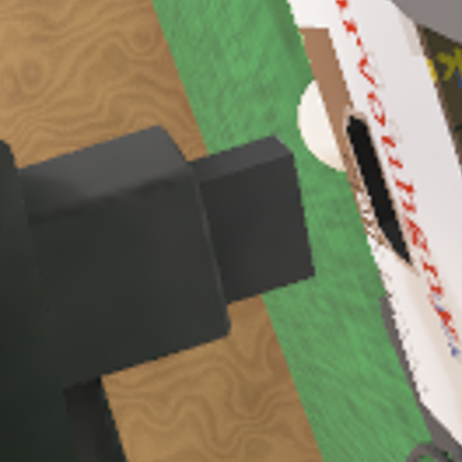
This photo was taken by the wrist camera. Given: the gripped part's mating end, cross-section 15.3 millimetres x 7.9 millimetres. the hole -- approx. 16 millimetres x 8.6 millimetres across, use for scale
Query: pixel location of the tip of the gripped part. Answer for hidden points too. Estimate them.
(290, 198)
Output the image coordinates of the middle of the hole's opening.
(375, 186)
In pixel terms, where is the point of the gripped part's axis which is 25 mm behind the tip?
(67, 269)
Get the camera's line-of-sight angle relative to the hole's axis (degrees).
76°
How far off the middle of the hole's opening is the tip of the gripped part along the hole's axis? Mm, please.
9 mm
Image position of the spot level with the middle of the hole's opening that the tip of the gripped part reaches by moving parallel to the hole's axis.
(371, 171)
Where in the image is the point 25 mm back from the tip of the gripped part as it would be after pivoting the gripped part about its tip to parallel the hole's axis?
(69, 272)
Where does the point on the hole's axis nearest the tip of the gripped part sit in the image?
(295, 213)
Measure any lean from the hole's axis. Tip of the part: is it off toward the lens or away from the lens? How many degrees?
Away from the lens, 6°
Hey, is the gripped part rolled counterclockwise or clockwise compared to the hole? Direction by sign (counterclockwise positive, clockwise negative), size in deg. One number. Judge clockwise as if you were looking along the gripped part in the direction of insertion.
-18
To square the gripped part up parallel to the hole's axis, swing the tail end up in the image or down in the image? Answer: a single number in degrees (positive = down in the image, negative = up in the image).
1
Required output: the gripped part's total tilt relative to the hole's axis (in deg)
6°
